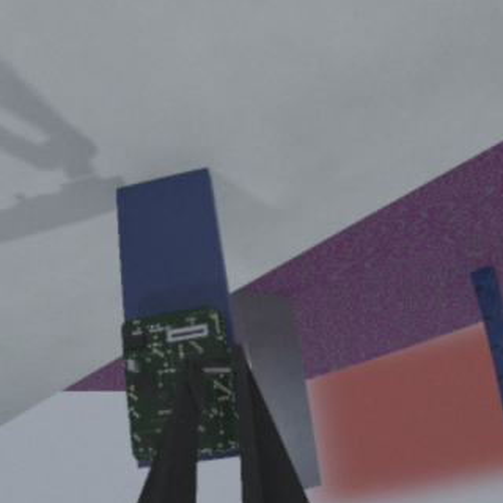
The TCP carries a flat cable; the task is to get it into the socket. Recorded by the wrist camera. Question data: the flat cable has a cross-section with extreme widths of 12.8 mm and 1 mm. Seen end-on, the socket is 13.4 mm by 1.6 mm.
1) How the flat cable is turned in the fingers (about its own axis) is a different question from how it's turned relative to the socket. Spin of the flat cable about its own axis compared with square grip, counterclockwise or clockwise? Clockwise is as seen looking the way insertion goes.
Clockwise
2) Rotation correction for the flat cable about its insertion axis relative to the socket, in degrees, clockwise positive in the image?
-8.3
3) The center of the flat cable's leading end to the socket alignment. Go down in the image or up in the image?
Up
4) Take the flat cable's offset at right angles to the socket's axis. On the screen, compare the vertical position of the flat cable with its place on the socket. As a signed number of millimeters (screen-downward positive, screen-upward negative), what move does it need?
-16.6 mm
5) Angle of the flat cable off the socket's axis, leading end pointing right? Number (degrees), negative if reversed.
0.0
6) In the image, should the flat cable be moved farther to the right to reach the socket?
No
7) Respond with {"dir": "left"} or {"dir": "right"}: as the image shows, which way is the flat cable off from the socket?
{"dir": "right"}
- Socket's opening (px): [187, 332]
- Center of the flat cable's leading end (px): [223, 371]
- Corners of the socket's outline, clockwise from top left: [171, 333], [203, 328], [203, 332], [171, 337]
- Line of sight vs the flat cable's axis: 13.2°
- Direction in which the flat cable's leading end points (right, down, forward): [0.19, 0.26, 0.95]
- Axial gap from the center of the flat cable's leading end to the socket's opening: 1.8 mm
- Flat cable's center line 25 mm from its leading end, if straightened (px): [212, 359]
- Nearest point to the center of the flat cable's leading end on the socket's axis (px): [186, 331]
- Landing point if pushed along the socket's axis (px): [224, 372]
